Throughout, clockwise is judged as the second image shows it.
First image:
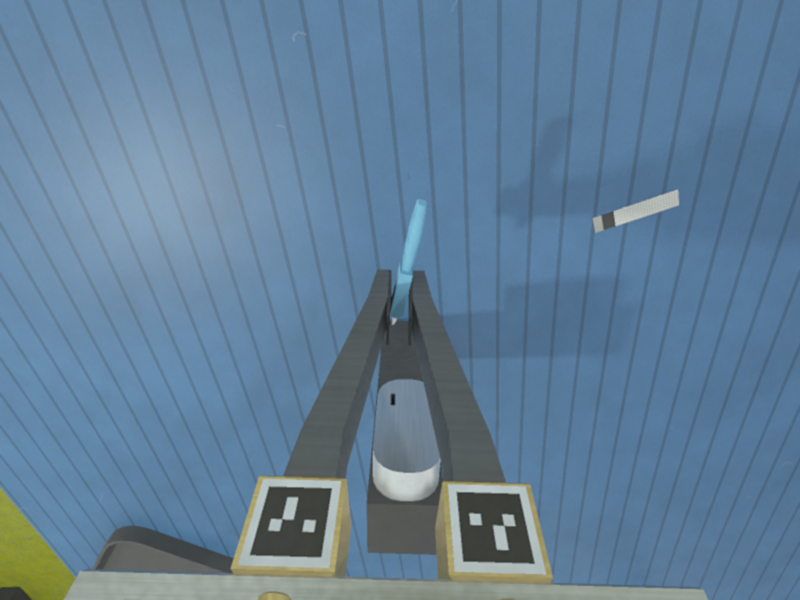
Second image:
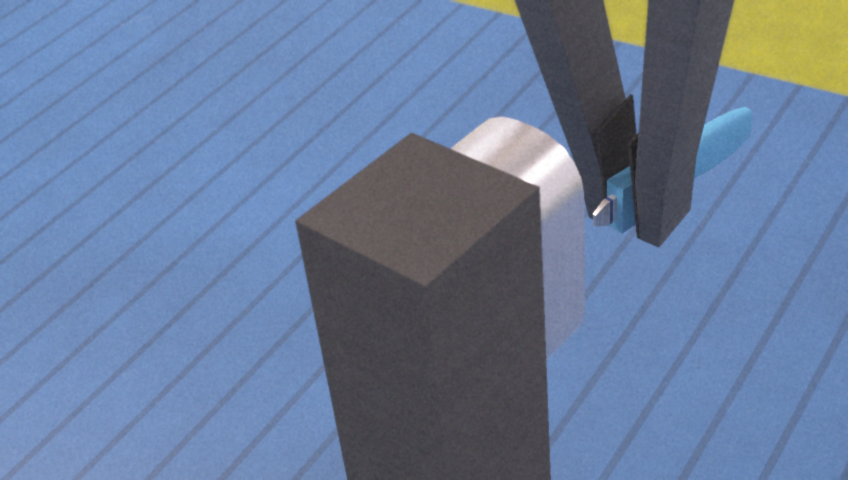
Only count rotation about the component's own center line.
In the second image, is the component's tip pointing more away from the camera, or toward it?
toward
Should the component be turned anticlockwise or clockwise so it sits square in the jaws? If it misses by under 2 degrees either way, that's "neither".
neither
